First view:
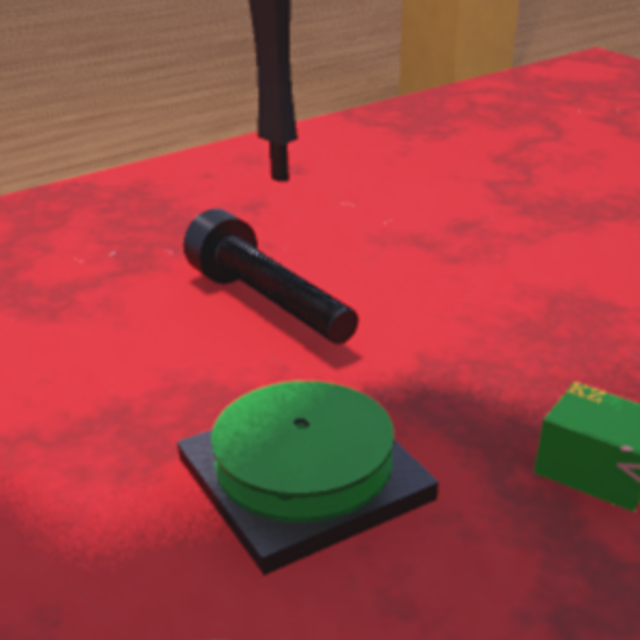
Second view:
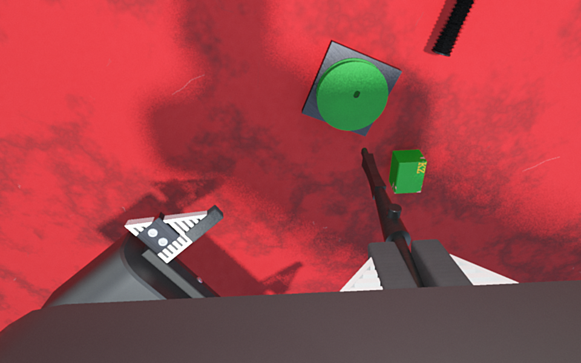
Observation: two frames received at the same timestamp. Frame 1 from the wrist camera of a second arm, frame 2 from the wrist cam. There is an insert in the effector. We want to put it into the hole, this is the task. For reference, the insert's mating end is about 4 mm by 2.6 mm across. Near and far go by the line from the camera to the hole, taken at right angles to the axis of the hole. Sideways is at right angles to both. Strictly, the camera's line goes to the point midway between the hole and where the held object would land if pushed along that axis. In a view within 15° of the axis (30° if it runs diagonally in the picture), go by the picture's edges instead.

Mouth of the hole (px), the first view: (301, 423)
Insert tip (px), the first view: (280, 179)
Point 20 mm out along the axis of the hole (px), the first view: (298, 353)
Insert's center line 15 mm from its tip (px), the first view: (275, 95)
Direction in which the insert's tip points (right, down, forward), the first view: [-0.02, 0.76, 0.65]
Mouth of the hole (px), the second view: (356, 94)
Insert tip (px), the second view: (364, 151)
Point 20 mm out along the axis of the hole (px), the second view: (362, 106)
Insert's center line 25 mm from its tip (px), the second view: (375, 182)
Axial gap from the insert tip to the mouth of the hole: 64 mm
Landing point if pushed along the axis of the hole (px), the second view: (345, 100)
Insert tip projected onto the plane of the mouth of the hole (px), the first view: (295, 443)

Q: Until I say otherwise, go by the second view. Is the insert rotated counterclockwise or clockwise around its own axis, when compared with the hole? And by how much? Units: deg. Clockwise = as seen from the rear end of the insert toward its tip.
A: Unclear from this view: probably between 3.0 deg counterclockwise and 39.0 deg counterclockwise. I'd look again from closer, or from another side.

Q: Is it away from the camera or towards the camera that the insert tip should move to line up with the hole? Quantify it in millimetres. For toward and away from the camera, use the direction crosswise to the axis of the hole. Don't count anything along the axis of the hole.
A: 0 mm

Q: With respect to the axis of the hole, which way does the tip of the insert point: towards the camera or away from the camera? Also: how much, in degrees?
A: 0.0 deg

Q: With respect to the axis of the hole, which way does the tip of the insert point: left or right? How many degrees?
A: 0.0 deg

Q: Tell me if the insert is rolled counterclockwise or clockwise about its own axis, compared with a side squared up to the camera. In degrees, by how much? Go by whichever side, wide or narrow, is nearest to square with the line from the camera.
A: Unclear from this view: somewhere between 31.0 deg clockwise and 8.0 deg counterclockwise. I'd look again from closer, or from another side.

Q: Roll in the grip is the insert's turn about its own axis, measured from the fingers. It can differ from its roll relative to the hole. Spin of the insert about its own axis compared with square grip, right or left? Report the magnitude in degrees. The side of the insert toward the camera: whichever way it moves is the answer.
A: Hard to tell from this view: somewhere between 18.0 deg left and 17.0 deg right. I'd look again from closer, or from another side.

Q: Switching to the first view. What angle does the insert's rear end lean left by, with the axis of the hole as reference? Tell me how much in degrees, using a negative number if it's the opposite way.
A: 0.0
